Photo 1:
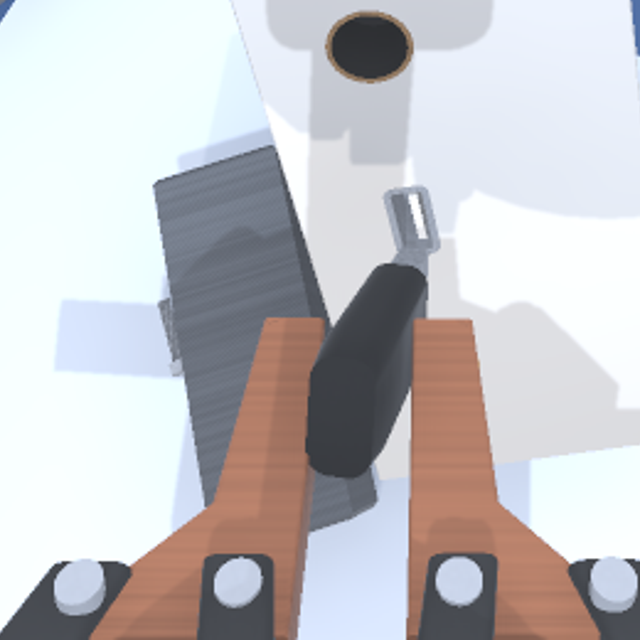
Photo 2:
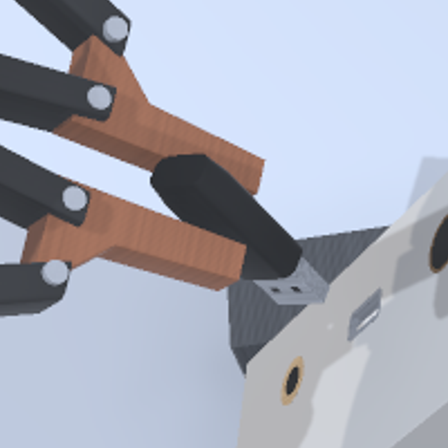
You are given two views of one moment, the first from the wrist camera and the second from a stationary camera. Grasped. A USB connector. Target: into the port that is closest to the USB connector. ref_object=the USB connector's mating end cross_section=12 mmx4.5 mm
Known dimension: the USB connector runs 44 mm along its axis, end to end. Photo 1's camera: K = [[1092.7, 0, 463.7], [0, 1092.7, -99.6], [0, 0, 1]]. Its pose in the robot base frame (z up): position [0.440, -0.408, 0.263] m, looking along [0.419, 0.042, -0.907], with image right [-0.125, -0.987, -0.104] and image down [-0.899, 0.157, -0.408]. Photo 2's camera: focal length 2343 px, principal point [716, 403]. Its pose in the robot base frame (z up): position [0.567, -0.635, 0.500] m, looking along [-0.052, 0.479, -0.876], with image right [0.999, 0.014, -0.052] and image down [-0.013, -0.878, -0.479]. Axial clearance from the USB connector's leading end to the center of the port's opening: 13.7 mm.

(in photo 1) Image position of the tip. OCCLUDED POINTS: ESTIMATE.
[412, 288]

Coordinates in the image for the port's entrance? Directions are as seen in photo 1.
[412, 221]

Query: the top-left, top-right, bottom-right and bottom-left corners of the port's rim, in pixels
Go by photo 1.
[389, 195], [420, 190], [434, 247], [404, 251]

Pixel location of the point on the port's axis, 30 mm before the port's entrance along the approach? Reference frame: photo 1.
[411, 380]

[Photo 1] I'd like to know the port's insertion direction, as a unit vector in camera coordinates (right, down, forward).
[-0.04, -0.47, 0.88]

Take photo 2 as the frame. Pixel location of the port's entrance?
[364, 315]

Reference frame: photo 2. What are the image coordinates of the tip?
[304, 295]

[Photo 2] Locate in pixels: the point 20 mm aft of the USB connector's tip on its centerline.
[249, 241]

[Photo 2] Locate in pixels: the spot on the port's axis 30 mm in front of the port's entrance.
[232, 271]

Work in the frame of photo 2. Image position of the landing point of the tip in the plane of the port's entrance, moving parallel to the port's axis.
[364, 315]

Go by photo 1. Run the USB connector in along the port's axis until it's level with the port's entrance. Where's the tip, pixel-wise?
[412, 222]

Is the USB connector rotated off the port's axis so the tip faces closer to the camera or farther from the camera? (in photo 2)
Farther

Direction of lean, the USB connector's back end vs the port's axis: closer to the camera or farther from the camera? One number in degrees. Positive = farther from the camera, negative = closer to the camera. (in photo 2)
-24

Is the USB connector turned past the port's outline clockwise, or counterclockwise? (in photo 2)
clockwise

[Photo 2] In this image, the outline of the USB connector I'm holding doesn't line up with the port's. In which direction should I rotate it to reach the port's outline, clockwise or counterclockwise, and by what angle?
Counterclockwise, 11°.
